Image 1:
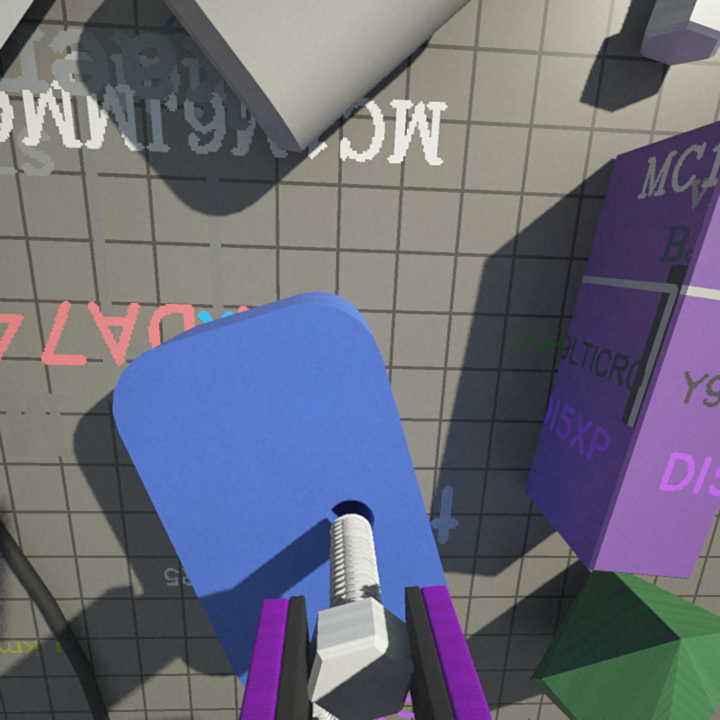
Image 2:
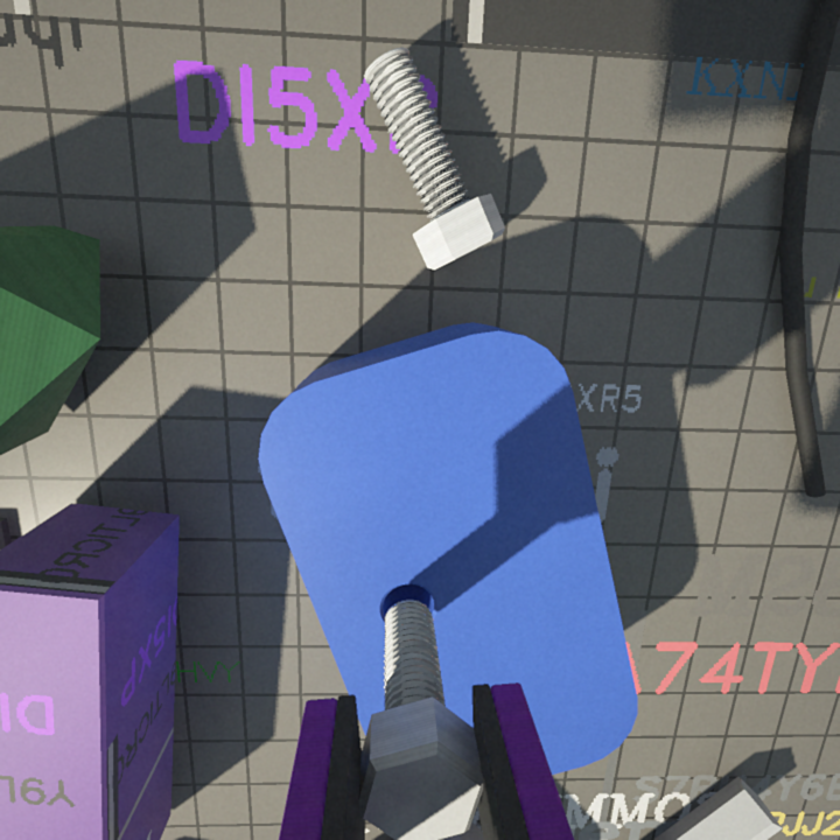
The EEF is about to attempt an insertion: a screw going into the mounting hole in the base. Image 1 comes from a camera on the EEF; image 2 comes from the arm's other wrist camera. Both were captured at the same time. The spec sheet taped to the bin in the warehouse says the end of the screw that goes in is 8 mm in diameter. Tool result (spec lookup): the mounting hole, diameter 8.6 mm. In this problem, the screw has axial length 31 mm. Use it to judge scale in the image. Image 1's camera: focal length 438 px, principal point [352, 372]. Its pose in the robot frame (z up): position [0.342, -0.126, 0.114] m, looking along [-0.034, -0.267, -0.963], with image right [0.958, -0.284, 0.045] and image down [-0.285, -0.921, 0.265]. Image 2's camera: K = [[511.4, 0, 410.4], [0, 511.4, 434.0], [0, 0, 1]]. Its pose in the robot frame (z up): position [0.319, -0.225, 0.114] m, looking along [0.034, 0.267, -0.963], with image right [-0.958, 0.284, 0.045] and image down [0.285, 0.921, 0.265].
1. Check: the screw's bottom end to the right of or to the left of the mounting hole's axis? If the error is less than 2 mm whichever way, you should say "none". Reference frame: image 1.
none
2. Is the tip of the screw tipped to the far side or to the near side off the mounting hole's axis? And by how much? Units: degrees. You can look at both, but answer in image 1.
0 degrees
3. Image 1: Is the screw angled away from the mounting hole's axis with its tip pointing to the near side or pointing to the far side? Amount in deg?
0 degrees
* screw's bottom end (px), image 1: [350, 531]
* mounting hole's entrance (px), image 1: [349, 521]
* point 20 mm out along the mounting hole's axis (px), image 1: [355, 600]
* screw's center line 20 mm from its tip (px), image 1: [356, 617]
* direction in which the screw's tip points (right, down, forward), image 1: [-0.05, -0.27, 0.96]
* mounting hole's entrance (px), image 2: [408, 608]
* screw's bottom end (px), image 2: [409, 620]
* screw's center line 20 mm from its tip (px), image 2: [415, 720]
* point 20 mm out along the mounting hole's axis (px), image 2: [414, 700]
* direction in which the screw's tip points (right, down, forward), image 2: [-0.05, -0.27, 0.96]
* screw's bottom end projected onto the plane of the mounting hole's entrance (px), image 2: [408, 608]
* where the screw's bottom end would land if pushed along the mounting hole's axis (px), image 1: [350, 521]
